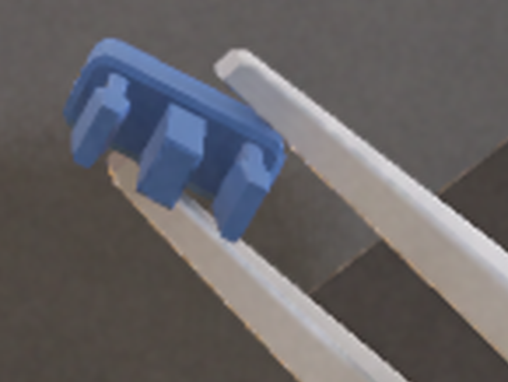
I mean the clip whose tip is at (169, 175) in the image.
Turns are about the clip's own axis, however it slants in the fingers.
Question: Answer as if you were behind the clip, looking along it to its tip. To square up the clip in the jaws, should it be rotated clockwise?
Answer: no
